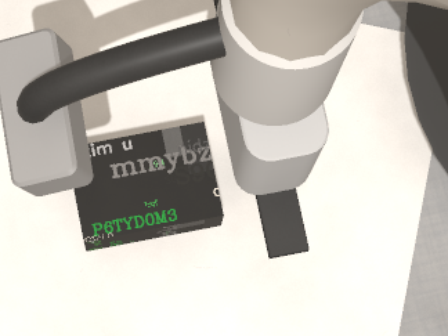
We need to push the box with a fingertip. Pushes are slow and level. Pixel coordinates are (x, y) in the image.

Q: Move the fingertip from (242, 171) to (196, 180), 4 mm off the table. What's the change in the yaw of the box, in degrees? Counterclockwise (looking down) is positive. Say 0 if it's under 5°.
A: 0
